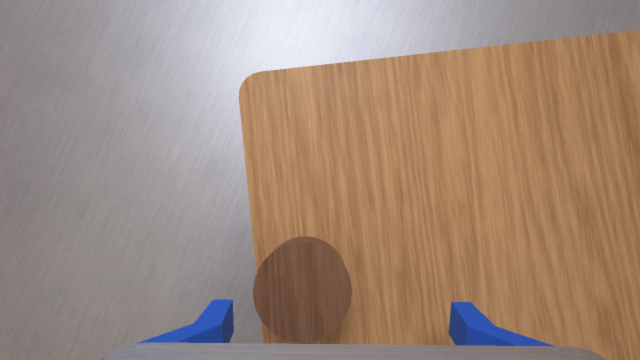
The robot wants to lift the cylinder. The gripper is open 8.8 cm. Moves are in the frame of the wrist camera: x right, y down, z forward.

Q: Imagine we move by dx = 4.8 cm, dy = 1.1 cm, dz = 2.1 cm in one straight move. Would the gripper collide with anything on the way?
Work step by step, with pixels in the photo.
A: Path of the gripper's tip: (341, 317) to (441, 323)
Height above the table: 4.0 cm to 1.8 cm
After 2.7 cm, a finger hits the cylinder at (293, 334).
Answer: Yes.

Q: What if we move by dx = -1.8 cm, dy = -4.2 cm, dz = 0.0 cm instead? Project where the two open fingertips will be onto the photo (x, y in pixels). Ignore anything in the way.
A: (189, 213) and (406, 216)

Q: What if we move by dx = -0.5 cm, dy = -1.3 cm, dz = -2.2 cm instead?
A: (202, 302) and (458, 305)
